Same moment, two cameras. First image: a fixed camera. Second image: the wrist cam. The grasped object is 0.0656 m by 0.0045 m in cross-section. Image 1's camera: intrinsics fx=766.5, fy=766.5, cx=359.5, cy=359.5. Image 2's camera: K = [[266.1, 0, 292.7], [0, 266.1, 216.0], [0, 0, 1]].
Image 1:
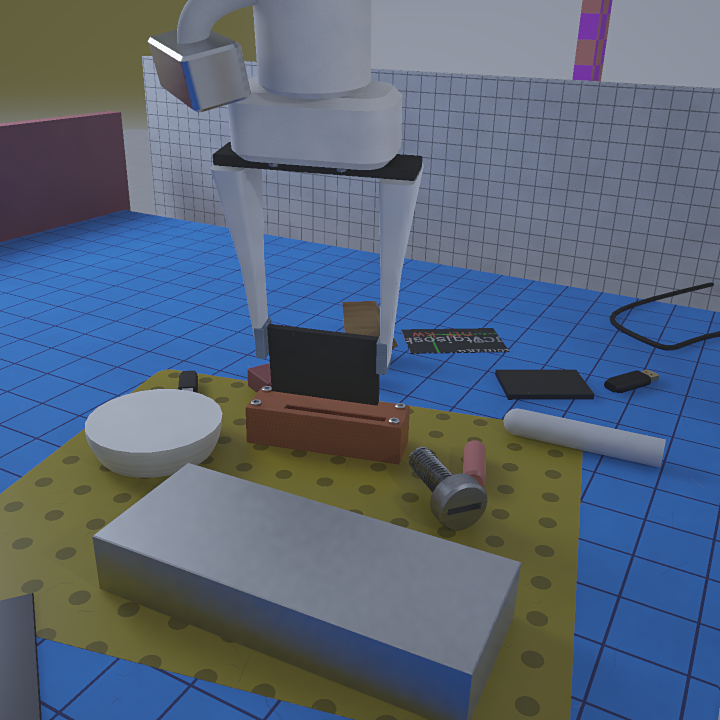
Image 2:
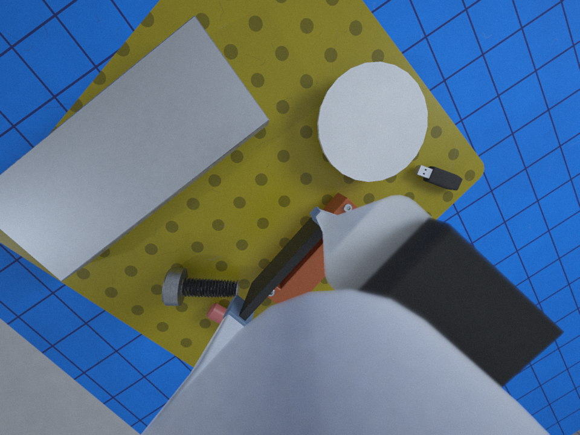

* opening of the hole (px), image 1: (334, 412)
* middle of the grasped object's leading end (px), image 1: (324, 396)
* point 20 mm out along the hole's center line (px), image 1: (335, 384)
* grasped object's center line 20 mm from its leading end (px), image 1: (324, 368)
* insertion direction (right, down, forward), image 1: [-0.02, 0.91, 0.41]
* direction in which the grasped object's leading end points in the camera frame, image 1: [0.00, 0.85, 0.53]
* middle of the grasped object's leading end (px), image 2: (284, 251)
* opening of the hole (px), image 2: (305, 258)
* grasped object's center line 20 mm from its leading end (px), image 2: (283, 260)
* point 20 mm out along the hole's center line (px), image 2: (309, 269)
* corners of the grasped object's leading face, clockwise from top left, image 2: (313, 213), (318, 218), (256, 286), (251, 282)
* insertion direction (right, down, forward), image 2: [-0.12, -0.24, 0.96]
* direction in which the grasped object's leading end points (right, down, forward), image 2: [0.00, -0.15, 0.99]
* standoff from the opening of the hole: 24 mm
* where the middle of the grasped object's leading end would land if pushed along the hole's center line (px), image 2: (281, 240)
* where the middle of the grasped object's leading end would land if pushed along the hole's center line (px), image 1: (324, 430)
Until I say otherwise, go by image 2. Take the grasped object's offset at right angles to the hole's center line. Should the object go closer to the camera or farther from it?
Farther
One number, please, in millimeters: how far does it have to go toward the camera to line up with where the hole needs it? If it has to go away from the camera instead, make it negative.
-21 mm
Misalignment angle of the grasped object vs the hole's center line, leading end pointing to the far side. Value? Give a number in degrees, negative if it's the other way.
7
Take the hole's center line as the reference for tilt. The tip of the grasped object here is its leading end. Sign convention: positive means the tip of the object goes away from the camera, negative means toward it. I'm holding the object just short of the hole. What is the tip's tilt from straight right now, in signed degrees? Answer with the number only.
7
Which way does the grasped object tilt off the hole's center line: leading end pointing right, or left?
right
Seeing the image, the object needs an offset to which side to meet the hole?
The right
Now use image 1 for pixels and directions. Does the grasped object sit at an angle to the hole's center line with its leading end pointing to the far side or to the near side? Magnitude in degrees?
far side, 8°
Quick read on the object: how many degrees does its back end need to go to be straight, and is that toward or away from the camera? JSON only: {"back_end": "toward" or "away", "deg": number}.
{"back_end": "away", "deg": 8}
